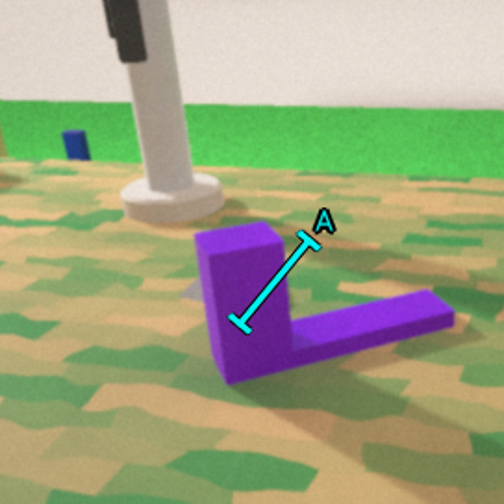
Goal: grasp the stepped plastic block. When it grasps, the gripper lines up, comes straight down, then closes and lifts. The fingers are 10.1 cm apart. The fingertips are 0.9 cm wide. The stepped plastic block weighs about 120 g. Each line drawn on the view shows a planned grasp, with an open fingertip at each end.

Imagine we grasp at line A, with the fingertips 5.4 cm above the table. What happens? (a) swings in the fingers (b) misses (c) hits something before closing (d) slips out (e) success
d
